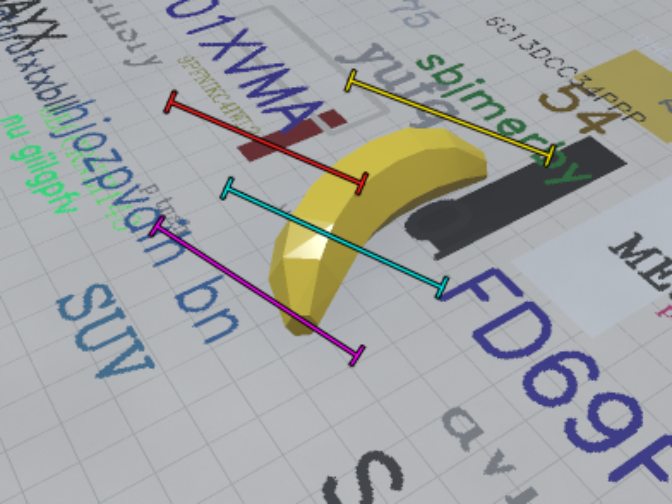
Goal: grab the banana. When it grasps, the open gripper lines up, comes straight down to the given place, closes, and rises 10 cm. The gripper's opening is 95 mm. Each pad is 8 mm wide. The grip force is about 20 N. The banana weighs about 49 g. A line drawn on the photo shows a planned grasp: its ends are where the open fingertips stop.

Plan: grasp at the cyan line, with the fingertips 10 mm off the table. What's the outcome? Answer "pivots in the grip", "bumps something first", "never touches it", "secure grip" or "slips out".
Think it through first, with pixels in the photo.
Open fingertips: (227, 188) and (442, 287)
Way in: clear.
The fingers overlap it by 17 mm from their tips.
Width at the pads: 32 mm
Once gripped, the pads press on it about 5° from head-on.
Weight: about 49 g
Center of mass: (367, 204), 19 mm horizontally from the middle of where it's gripped
The pads can hold that.
Answer: secure grip
